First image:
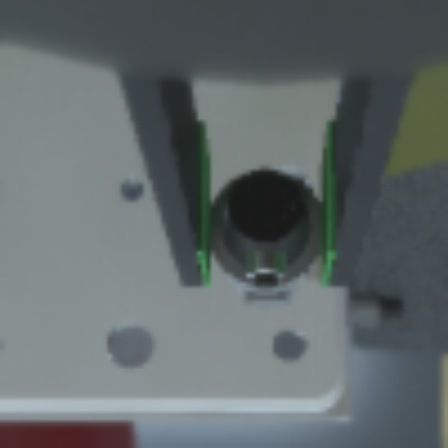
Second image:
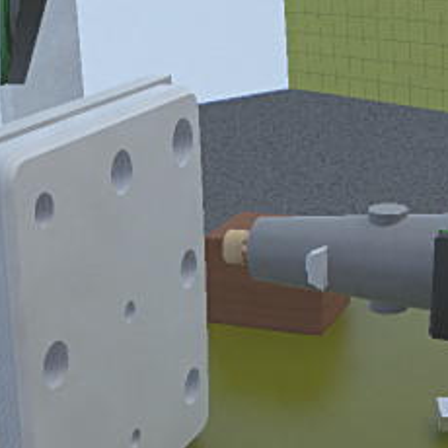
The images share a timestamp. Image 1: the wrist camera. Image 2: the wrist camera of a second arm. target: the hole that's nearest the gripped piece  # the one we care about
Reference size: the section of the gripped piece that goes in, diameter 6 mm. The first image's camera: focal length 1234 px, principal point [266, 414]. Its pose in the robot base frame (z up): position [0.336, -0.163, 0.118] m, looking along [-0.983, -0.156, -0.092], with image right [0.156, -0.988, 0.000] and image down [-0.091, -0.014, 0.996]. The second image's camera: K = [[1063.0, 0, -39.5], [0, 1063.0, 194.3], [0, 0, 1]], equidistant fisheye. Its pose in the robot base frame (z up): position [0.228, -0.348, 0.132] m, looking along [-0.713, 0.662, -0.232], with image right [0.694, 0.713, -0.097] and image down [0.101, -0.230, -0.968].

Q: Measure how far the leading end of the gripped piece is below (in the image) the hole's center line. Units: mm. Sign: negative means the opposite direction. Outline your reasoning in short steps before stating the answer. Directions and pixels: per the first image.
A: Leading end at [267, 283], hole at [289, 344]
Gap along the axis ≈ 35.6 mm
Pushed straight in, it lands at [269, 318]
Its miss has a component of 25.6 px toward the top of the picture
Scale that way ≈ 4.98 px/mm
Offset = 25.6 / 4.98 = 5.1 mm
Final answer: -5.1
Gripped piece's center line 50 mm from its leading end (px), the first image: [265, 211]
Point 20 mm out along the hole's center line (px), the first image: [289, 328]
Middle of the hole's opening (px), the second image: [44, 209]
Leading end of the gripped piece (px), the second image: [228, 246]
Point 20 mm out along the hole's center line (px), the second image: [139, 217]
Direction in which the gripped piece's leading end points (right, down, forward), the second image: [-0.80, -0.05, 0.60]
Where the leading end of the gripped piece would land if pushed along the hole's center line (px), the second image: [57, 230]

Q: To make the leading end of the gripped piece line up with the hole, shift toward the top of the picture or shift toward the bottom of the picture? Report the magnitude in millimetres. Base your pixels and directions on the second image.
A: Up, 3.7 mm

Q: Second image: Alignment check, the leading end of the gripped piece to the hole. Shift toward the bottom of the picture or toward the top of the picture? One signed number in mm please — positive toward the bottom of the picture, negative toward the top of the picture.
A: -3.7
